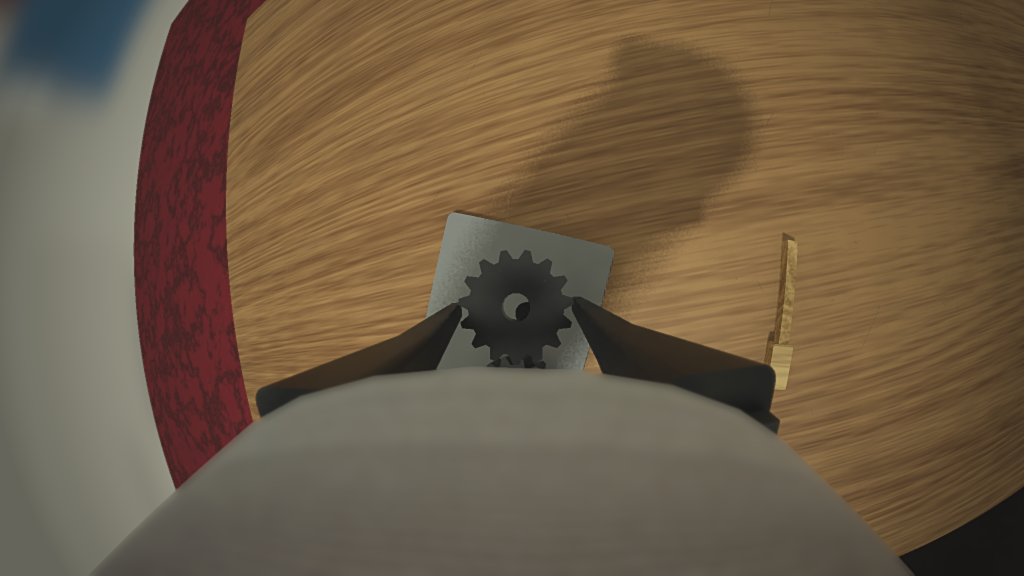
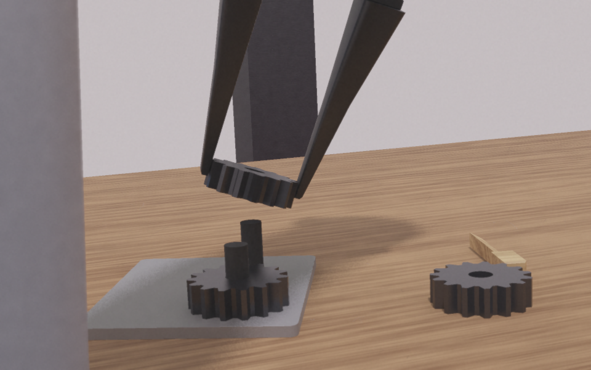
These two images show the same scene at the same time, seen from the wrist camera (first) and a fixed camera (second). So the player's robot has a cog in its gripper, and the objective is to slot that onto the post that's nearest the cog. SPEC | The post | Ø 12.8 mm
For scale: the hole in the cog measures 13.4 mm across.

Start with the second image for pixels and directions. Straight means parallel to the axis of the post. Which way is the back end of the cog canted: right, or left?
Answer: It's canted right.

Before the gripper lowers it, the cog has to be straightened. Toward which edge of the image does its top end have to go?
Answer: Left

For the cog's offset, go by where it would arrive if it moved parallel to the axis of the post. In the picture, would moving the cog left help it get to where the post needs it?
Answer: No

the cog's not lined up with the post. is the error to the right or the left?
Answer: to the left

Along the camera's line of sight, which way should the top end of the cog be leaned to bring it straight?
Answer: Toward the camera

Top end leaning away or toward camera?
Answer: away

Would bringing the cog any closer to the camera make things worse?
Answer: No
